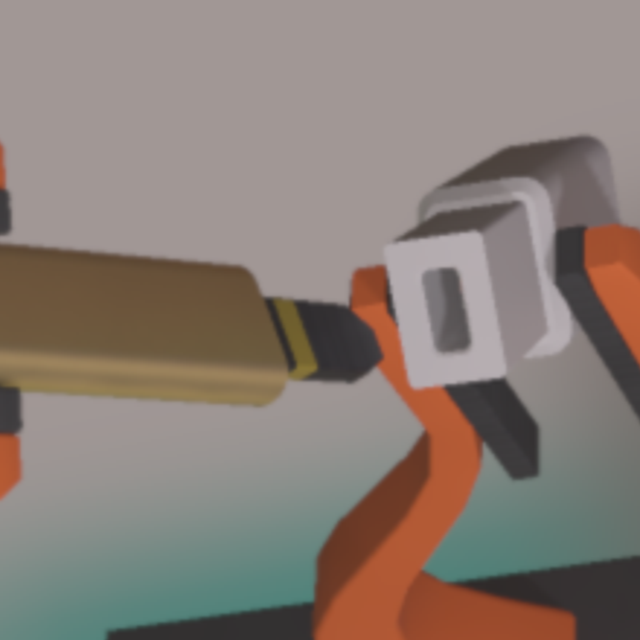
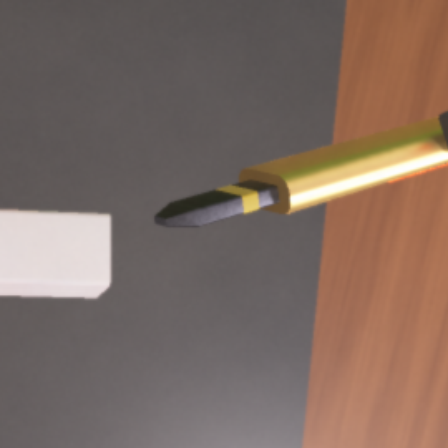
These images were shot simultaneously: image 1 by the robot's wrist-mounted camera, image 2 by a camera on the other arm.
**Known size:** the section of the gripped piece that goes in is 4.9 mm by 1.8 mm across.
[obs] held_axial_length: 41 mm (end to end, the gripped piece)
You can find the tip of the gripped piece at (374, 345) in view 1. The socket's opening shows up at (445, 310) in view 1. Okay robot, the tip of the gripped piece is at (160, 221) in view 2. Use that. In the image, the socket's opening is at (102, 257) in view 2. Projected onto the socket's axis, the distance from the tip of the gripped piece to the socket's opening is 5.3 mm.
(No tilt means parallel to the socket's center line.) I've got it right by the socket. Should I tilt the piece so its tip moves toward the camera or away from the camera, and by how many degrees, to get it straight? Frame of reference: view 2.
Tip away from the camera, 20°
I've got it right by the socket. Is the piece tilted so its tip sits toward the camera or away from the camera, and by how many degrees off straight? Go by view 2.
Tip toward the camera, 20°
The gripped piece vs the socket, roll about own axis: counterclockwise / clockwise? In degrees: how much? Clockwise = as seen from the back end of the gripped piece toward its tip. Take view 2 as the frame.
21° counterclockwise
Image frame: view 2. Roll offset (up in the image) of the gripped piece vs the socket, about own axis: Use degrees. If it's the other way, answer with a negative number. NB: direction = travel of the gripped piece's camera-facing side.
-21
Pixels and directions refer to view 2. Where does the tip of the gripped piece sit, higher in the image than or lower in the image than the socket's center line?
higher
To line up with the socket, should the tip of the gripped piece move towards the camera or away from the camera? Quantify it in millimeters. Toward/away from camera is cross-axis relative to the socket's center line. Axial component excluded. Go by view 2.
0.2 mm away
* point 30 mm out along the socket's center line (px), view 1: (310, 416)
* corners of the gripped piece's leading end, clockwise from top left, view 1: (364, 333), (373, 327), (384, 358), (375, 363)
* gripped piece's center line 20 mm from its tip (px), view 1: (158, 328)
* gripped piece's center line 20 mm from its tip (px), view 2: (324, 173)
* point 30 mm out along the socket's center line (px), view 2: (403, 267)
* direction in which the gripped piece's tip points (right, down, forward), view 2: [-0.78, 0.30, -0.55]
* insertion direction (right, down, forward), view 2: [-0.96, -0.01, -0.29]
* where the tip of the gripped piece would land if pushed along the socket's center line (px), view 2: (104, 219)
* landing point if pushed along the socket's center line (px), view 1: (396, 329)
